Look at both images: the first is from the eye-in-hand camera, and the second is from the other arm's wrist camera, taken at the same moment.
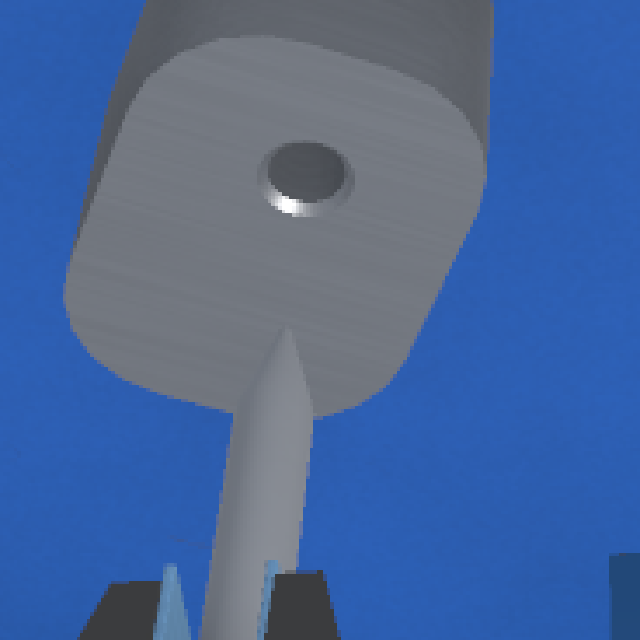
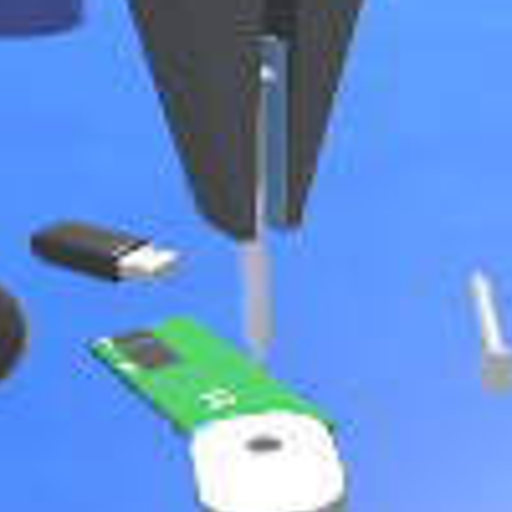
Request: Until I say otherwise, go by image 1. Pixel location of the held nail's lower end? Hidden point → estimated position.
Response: (285, 331)
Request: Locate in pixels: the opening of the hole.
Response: (305, 178)
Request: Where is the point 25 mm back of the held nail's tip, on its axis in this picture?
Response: (244, 631)
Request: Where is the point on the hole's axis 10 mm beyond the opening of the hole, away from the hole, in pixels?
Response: (292, 273)
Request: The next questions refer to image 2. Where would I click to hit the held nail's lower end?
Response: (259, 369)
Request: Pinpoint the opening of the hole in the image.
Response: (263, 444)
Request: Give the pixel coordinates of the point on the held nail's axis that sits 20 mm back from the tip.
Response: (253, 266)
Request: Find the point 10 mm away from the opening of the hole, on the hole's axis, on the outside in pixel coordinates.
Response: (260, 396)
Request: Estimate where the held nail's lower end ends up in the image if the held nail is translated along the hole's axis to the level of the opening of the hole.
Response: (264, 444)
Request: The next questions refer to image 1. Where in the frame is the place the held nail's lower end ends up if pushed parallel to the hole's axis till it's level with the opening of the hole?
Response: (306, 180)
